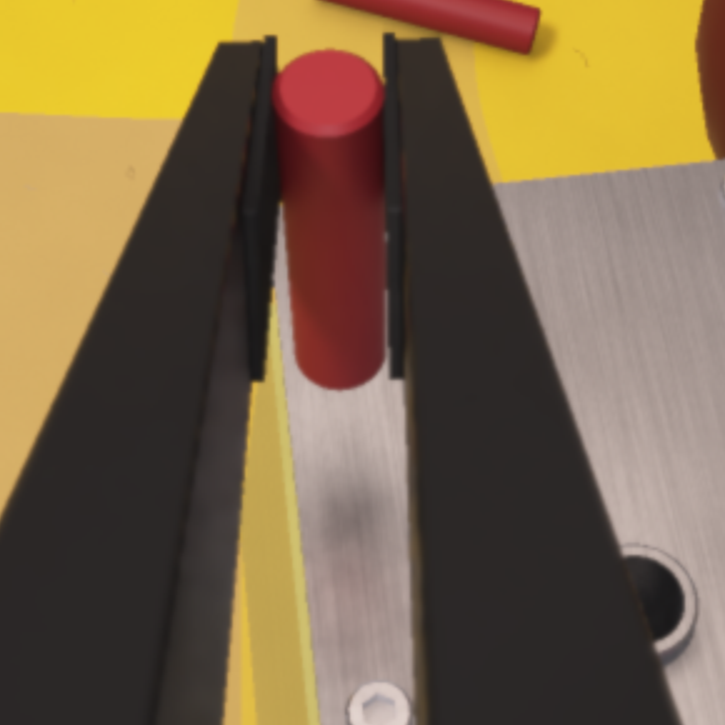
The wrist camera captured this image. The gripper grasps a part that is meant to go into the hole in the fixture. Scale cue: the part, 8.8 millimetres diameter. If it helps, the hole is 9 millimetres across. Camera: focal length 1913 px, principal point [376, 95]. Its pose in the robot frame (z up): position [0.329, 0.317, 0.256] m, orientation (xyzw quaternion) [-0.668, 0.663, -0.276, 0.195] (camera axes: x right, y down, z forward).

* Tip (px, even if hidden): [340, 353]
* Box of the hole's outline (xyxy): [590, 555, 685, 644]
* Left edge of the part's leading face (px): [301, 349]
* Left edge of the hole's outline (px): [590, 594]
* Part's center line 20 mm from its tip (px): [335, 235]
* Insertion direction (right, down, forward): [0.01, 0.62, 0.79]
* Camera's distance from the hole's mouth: 19.0 cm
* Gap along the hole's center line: 15.3 mm
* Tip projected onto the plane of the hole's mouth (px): [344, 430]
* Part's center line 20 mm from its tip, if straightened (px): [335, 235]
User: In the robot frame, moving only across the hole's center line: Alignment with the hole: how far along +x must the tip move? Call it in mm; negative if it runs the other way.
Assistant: -19.0
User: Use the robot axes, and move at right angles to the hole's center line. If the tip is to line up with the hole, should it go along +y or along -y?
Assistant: -y
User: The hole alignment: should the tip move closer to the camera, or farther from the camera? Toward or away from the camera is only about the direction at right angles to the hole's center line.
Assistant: Closer
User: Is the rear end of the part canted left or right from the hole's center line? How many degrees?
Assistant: 0°
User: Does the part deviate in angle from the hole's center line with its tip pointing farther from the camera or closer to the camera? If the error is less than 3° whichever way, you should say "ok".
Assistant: ok
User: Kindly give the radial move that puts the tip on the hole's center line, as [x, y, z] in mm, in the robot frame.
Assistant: [-19.0, -27.5, 3.1]
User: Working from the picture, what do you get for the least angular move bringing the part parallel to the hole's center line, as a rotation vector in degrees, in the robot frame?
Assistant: [0, 0, 0]
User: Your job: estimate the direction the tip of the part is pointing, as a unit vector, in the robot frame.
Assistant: [0.01, -0.12, -0.99]
